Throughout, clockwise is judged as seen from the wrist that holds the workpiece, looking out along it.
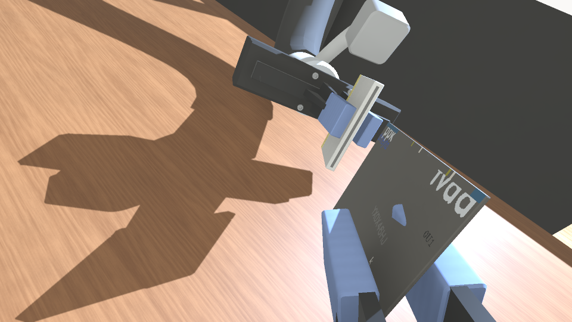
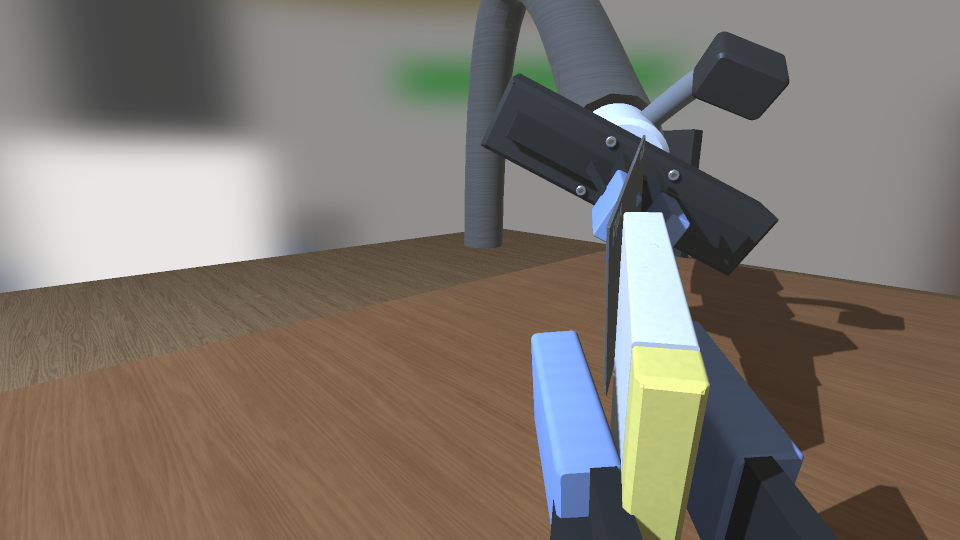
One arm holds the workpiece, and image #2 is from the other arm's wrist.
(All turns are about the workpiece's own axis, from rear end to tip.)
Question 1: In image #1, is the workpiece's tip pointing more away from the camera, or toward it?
away

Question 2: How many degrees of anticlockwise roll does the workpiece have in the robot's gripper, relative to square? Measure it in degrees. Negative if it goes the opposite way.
-32

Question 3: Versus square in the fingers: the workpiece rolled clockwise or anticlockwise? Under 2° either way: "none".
clockwise
